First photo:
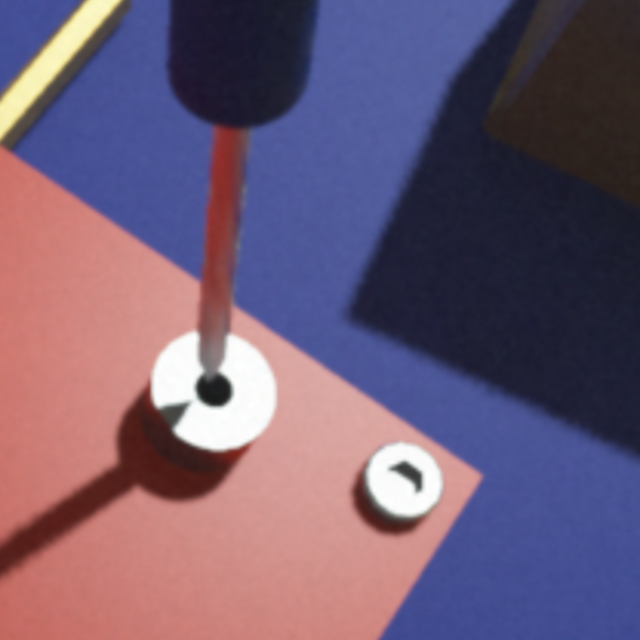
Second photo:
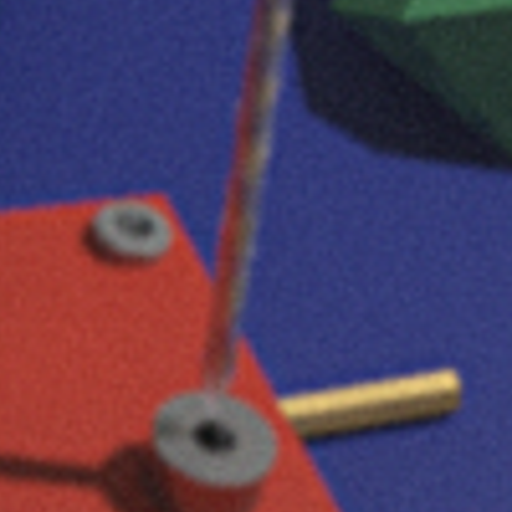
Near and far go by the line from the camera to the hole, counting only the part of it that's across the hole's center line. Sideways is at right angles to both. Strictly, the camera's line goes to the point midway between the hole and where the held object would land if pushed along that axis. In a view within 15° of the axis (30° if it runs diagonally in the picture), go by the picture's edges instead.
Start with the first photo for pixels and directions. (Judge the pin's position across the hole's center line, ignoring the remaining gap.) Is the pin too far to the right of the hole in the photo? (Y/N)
N
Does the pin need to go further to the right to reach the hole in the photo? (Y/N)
Y
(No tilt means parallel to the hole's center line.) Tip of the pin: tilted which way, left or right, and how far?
12° to the right
